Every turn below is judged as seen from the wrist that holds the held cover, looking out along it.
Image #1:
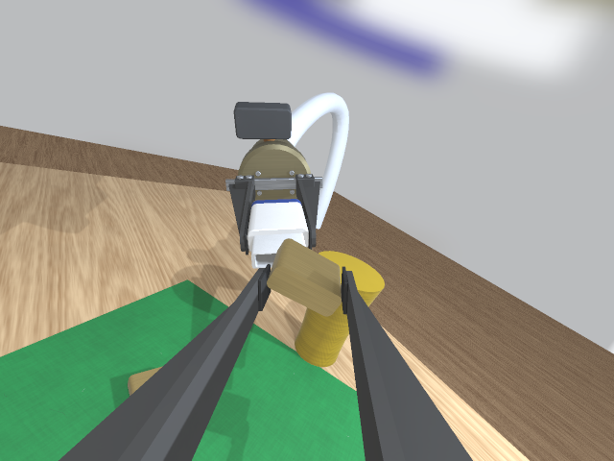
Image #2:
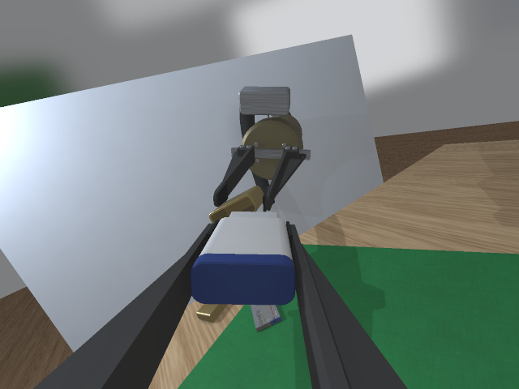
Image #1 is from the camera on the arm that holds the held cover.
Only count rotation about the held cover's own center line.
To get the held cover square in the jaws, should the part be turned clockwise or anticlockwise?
Anticlockwise

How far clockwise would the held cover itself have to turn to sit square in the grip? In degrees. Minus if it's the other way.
-30.8
